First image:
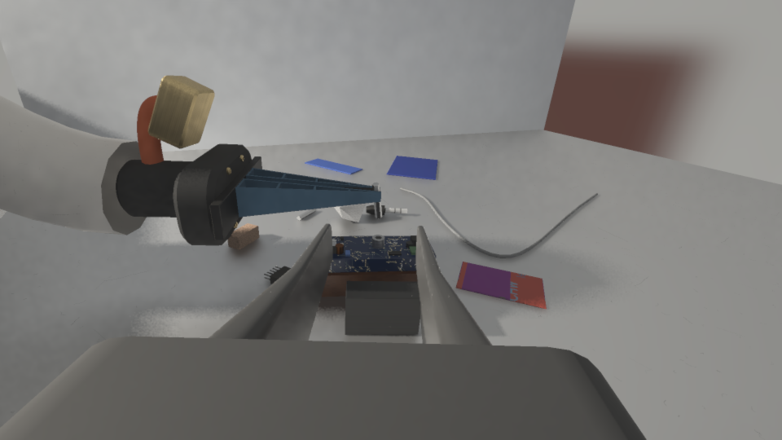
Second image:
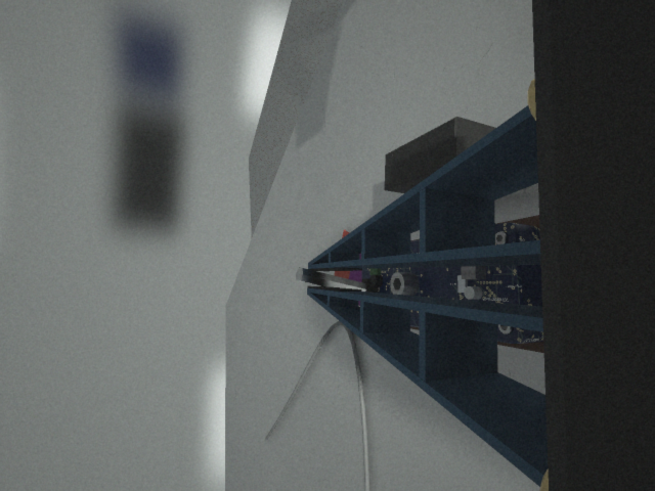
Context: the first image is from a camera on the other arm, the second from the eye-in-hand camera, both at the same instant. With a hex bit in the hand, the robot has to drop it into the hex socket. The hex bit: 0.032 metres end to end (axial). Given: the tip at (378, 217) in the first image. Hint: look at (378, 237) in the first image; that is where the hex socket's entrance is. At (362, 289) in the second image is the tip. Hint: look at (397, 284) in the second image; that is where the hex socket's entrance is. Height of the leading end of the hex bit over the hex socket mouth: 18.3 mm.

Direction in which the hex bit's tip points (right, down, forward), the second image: [0.83, 0.25, 0.50]
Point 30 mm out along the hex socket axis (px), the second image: (338, 282)
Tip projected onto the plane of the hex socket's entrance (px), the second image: (397, 289)
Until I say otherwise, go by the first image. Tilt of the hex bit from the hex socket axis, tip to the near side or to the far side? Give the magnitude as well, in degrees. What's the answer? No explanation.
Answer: Far side, 11°
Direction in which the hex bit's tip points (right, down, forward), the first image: [0.06, 0.81, 0.58]
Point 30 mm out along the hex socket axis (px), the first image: (380, 205)
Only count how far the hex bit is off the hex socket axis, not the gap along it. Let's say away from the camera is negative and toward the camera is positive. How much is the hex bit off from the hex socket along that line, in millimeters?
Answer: -3 mm
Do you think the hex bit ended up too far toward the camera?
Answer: No
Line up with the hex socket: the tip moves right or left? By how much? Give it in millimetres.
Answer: Right, 1 mm
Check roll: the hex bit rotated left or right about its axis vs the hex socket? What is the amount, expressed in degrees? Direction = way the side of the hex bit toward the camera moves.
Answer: Can't tell exactly from this view: somewhere between 20° left and 11° right. I'd look again from closer, or from another side.
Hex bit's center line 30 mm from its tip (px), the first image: (375, 186)
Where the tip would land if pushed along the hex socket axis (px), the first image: (377, 236)
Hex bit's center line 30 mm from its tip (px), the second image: (303, 275)
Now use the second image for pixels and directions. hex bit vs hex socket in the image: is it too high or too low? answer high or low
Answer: low
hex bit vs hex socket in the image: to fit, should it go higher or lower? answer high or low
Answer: high
